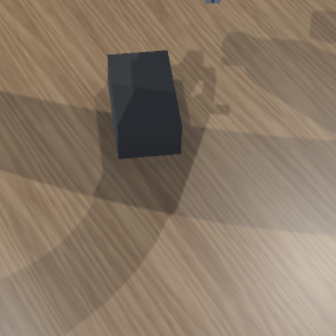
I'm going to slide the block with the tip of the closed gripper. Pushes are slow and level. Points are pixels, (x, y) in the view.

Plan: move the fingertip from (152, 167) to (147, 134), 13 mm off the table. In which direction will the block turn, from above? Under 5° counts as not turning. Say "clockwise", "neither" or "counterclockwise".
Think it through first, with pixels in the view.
In the view, it goes mostly up.
The center of mass is at (143, 103).
The push's line passes through the center of mass.
Pushing up, through the center of mass, slides it with almost no turn.
Answer: neither
